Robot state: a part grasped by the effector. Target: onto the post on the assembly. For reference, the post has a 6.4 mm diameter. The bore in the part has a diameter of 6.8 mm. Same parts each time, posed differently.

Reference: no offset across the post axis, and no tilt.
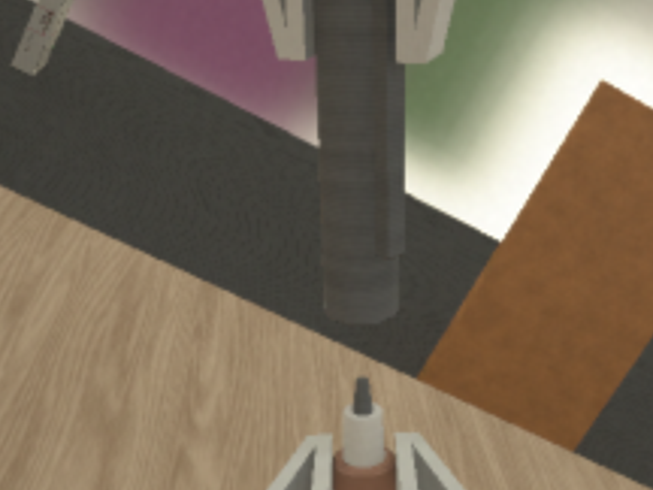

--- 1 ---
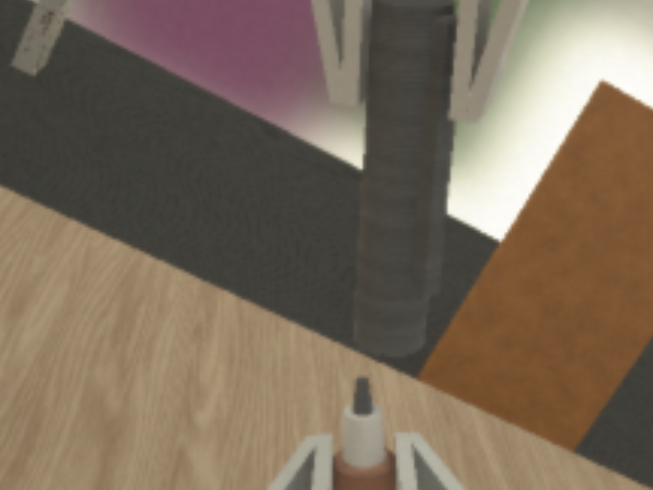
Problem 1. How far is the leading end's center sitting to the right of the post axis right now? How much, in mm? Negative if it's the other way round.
4.0
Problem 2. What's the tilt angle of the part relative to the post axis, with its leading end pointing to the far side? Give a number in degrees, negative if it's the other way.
6
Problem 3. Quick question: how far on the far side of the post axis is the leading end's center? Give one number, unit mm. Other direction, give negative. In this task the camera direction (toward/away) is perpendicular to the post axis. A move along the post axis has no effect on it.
2.7
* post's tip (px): (362, 379)
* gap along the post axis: 5.0 mm

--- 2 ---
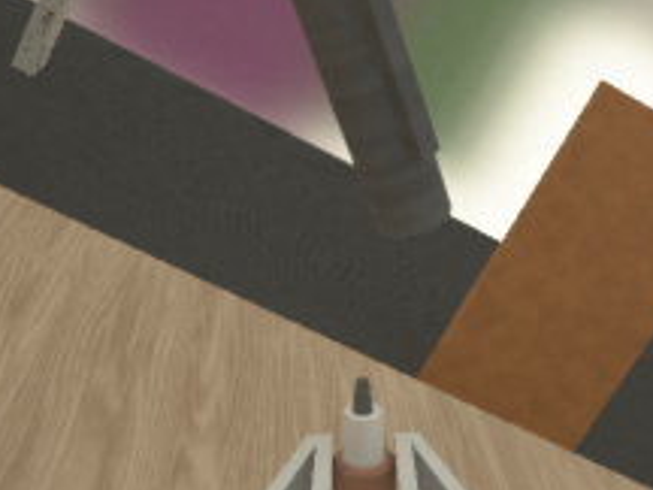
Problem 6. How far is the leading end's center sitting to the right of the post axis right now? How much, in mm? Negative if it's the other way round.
7.7
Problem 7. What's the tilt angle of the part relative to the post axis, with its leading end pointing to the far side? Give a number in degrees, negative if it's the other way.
8
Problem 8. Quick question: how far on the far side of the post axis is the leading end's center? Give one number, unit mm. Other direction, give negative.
-3.0
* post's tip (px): (362, 379)
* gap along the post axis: 25.3 mm
